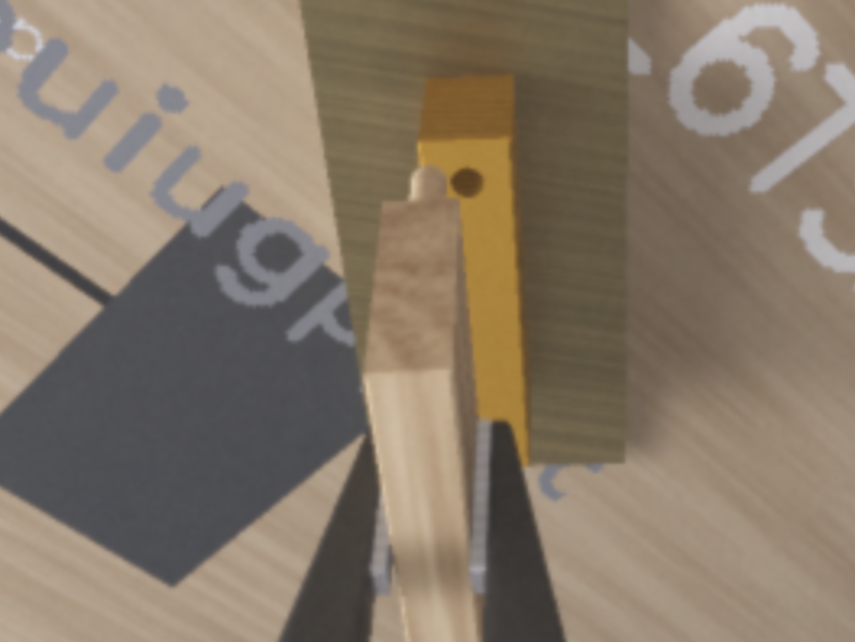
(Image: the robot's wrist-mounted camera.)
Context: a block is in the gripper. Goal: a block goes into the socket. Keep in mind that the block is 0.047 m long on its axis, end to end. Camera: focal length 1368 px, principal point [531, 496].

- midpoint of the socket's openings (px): [479, 321]
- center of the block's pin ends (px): [445, 325]
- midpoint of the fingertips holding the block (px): [441, 432]
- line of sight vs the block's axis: 36°
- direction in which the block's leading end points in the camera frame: [-0.02, -0.69, 0.73]
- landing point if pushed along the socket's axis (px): [448, 286]
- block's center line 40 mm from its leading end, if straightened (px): [427, 529]
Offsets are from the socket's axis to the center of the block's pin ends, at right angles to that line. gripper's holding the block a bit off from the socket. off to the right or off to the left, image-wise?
to the left
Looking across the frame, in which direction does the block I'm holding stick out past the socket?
To the left.
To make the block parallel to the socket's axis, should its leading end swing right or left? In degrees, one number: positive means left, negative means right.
-1
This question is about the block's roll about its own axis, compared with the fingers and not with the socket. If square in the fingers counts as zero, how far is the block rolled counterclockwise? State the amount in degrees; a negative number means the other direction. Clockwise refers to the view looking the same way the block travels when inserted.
0
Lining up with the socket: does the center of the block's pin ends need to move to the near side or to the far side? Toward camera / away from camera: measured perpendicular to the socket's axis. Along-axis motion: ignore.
far side
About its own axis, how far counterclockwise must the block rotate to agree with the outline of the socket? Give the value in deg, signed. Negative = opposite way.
0
